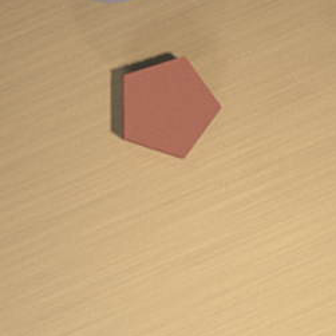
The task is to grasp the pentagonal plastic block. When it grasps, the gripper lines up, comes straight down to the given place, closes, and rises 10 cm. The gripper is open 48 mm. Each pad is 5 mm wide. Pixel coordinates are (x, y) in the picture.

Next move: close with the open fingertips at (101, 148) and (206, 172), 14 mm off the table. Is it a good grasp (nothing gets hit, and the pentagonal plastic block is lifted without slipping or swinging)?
No
